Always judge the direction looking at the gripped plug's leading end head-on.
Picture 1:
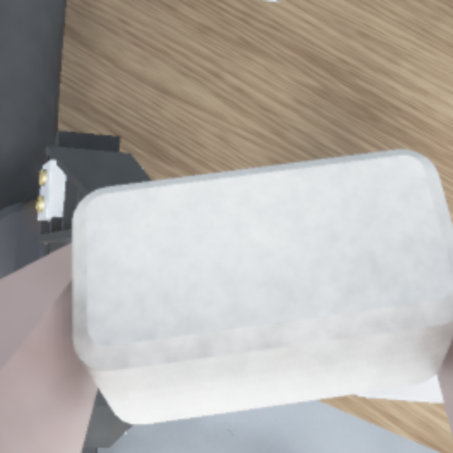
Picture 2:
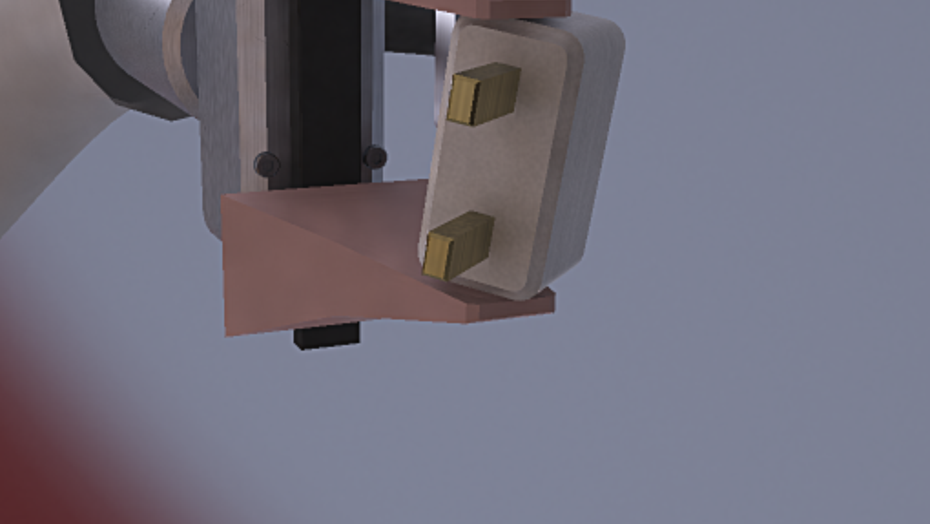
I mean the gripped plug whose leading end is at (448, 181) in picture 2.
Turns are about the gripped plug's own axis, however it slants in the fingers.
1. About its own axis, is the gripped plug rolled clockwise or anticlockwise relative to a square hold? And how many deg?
clockwise, 8°
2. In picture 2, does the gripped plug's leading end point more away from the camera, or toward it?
toward
